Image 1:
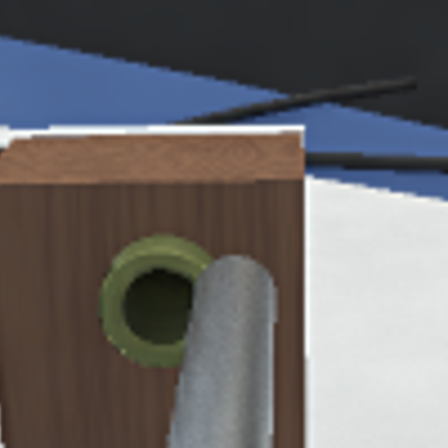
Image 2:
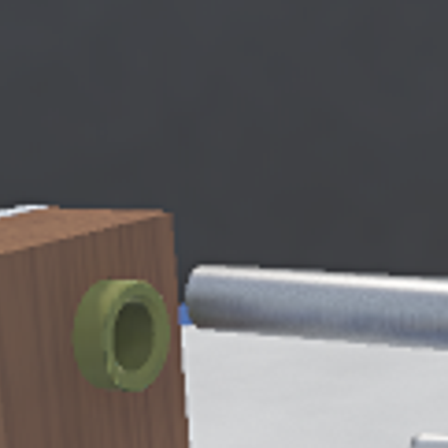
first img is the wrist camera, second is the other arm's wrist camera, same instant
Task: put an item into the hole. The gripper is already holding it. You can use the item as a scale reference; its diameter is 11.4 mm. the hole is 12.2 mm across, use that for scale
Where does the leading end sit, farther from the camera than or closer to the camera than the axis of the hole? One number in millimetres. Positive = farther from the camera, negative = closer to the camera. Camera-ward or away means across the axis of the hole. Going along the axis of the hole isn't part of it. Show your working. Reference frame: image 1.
Image 1: leading end at (235, 293), hole at (161, 310)
Image 2: leading end at (204, 297), hole at (138, 337)
Let g be the gap along the axis, d the offset away from image 1's camera, and s the offset to the right in image 1
s ≈ 10.2 mm
In image 1 it looks -4.8 mm out along the axis: 0.38 g + 0.92 d - 0.06 s = -4.8
In image 2 it looks 10.8 mm out along the axis: 0.8 g + 0.05 d + 0.6 s = 10.8
Solving: g = 6.3 mm, d = -7.2 mm
Answer: -7.2
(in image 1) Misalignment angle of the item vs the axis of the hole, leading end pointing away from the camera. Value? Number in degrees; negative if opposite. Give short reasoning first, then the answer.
If it were straight, the item would be seen about 21° from end-on
It's seen about 21° from end-on
Its tail end leans 21 - 21 = 0°
Answer: 0
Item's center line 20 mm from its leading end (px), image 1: (229, 348)
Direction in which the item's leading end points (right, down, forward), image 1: [-0.02, -0.38, 0.93]
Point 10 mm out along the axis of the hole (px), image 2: (186, 341)
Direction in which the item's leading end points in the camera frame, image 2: [-0.87, -0.12, 0.47]
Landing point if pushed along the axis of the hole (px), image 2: (174, 295)
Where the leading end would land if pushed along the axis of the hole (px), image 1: (236, 278)
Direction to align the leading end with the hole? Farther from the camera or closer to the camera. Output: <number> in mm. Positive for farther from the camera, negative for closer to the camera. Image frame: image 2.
-9.7
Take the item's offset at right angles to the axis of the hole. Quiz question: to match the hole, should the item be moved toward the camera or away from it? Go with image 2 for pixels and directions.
Toward it
